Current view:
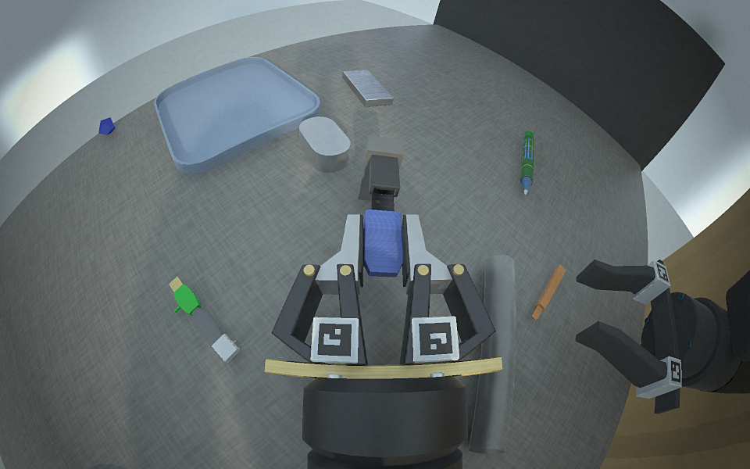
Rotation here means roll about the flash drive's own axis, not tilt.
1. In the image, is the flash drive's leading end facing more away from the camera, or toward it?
away
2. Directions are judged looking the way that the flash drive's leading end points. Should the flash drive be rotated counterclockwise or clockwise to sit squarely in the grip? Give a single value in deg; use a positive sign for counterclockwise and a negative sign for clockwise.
+7
